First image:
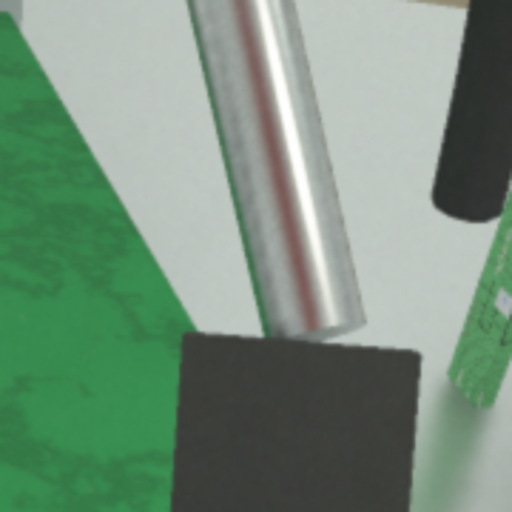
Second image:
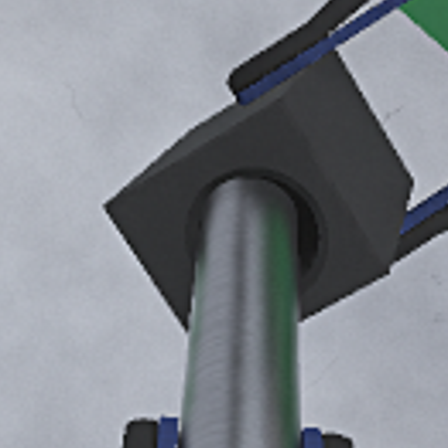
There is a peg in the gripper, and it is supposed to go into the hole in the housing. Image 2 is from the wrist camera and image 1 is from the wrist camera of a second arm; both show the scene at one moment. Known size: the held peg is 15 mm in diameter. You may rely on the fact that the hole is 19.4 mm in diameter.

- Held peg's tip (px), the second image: (249, 220)
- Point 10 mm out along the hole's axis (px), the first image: (296, 282)
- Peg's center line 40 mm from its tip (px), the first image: (253, 58)
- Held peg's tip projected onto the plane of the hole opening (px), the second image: (251, 216)
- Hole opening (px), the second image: (256, 239)
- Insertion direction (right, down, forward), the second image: [0.15, -0.37, 0.92]
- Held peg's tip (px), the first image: (316, 336)
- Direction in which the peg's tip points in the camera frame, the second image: [0.00, -0.61, 0.80]
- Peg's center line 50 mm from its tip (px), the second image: (240, 420)
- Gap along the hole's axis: 2 mm

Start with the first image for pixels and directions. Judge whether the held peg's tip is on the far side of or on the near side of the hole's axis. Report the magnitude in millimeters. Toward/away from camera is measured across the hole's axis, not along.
Near side, 1 mm
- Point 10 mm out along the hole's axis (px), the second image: (244, 256)

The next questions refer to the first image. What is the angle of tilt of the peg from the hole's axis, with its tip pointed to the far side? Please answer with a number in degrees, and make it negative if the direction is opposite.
0
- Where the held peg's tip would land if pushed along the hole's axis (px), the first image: (315, 352)
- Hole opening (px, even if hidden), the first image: (291, 351)

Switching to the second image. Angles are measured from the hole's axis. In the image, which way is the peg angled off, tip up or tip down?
Tip up

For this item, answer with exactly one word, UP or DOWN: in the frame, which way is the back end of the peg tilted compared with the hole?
DOWN
